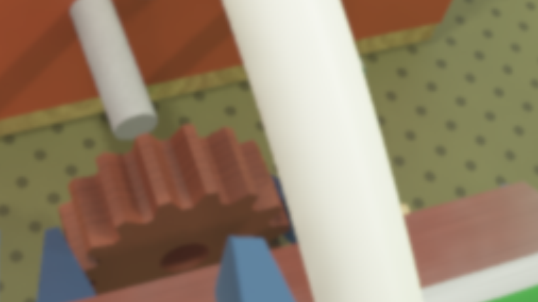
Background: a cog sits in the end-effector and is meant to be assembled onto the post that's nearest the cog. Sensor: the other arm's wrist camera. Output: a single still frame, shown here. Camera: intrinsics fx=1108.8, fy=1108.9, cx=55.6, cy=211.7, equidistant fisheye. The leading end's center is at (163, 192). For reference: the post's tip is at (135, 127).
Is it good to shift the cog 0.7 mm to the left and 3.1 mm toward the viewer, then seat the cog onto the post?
Not yet. That move goes the wrong way. Tilt the cog's back end 7° away from the viewer, pivoting on its leading end. Move the cog 0.7 mm to the left and 3.1 mm away from the viewer. Then slide it straight on.
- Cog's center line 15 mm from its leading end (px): (179, 243)
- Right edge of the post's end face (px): (157, 119)
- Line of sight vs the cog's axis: 58°
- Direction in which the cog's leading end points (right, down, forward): [-0.21, -0.82, 0.54]
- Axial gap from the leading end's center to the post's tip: 21.3 mm
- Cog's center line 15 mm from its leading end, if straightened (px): (182, 245)
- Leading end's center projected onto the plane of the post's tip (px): (136, 120)
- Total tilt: 7°
